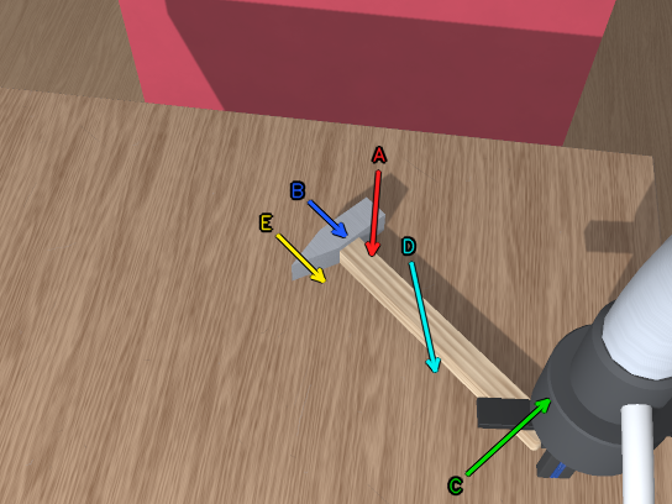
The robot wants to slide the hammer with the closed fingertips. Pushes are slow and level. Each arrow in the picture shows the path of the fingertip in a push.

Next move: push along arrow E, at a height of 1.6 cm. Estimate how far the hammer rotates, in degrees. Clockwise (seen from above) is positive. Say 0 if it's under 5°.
-34
